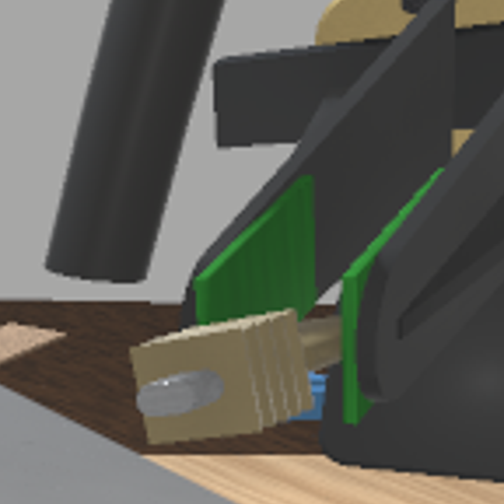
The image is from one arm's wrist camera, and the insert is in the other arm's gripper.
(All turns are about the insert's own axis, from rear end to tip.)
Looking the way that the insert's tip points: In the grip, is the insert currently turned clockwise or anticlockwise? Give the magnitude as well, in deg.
13° clockwise
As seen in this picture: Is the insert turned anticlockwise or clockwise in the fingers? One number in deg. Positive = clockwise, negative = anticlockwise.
-13
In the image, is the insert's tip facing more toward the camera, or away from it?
toward
